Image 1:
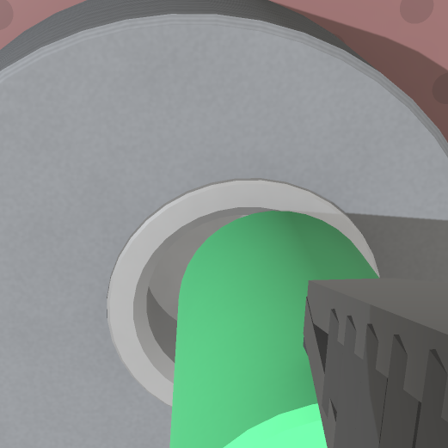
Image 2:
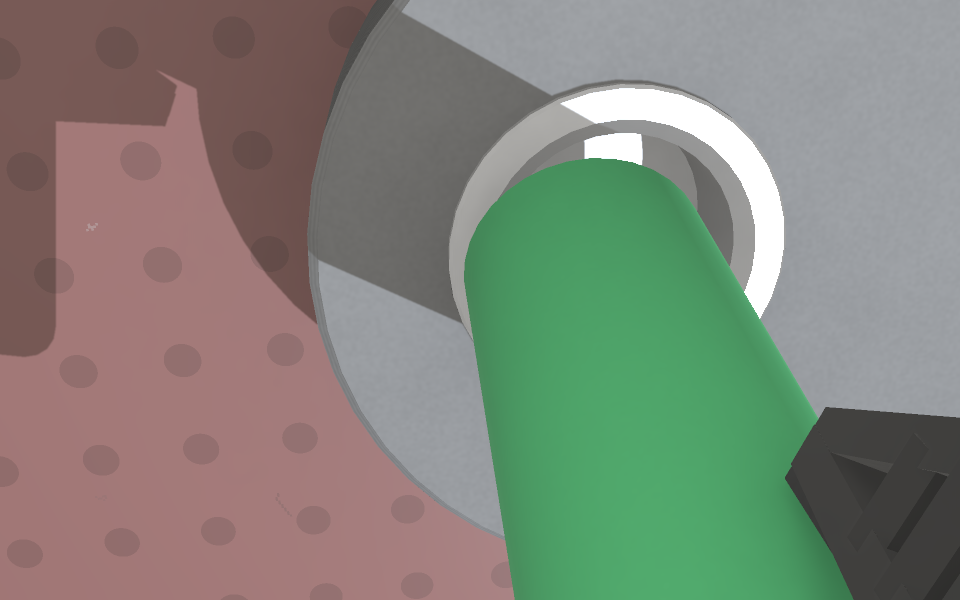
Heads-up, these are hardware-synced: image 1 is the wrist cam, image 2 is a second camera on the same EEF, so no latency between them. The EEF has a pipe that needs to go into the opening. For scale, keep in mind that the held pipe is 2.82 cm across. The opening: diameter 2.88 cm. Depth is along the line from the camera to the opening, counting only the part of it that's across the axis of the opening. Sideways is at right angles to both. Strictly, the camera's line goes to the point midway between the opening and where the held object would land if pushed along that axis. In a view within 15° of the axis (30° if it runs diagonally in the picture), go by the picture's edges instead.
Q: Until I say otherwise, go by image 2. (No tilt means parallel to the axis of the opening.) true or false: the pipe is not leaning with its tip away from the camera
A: true
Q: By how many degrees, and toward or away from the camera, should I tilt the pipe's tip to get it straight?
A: 10 degrees, away from the camera.
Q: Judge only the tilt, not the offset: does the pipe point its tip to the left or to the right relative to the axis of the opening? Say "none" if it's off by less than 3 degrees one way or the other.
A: Right
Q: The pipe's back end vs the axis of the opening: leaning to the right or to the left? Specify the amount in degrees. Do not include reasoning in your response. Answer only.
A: Left, 5 degrees
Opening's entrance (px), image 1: x=243, y=309
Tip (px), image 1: x=276, y=306
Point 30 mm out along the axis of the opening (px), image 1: x=279, y=436
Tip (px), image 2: x=585, y=269
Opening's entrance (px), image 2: x=620, y=257
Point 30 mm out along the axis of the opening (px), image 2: x=693, y=368
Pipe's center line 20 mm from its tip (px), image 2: x=623, y=375
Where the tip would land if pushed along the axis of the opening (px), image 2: x=580, y=260
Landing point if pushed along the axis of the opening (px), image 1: x=273, y=296
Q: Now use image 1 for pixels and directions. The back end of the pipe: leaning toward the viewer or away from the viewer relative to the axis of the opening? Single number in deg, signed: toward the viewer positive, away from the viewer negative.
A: +11
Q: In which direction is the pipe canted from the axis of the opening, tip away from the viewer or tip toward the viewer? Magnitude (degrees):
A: Away, 11 degrees
